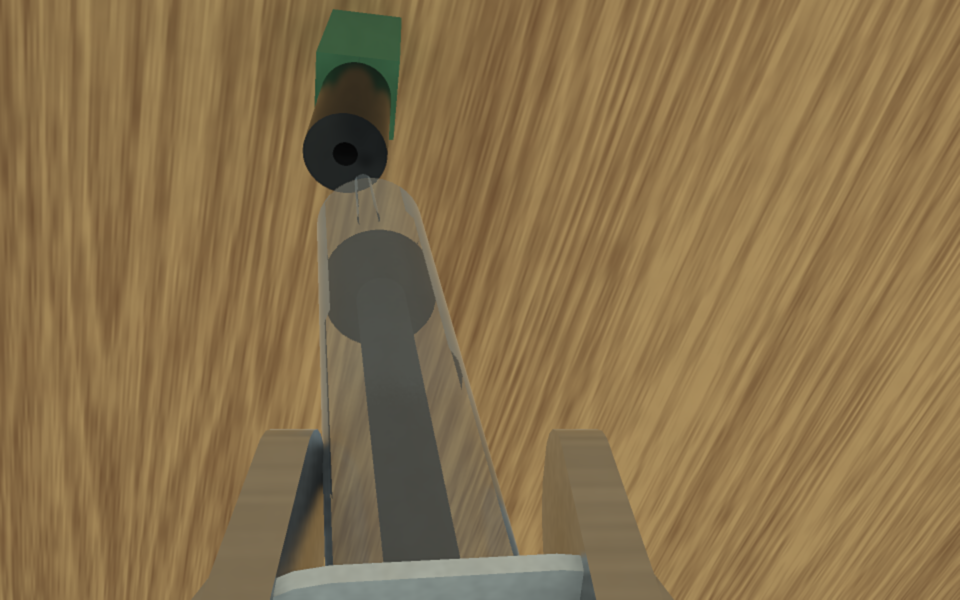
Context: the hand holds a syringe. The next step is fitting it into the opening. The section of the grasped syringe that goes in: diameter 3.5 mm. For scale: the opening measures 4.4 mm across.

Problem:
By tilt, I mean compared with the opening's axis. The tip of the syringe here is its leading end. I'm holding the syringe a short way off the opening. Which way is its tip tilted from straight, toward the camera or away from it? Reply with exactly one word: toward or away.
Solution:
away
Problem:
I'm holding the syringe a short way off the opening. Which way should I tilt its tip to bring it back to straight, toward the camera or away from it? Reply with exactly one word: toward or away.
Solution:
toward
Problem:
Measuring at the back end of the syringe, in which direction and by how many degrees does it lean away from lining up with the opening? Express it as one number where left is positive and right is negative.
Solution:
-6°
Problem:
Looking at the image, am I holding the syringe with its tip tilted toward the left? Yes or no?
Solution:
Yes
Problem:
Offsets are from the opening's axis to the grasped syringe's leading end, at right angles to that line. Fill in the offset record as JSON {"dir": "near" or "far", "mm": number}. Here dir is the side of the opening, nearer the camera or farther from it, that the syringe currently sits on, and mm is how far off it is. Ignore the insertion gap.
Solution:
{"dir": "far", "mm": 2.5}
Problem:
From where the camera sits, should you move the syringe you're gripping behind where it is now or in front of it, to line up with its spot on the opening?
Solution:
In front
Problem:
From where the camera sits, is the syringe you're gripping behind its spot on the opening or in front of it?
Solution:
Behind
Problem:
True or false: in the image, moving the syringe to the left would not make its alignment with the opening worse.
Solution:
True
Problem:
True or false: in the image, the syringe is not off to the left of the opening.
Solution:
True
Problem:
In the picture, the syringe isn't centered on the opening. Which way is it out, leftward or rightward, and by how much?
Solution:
Rightward, 3.7 mm
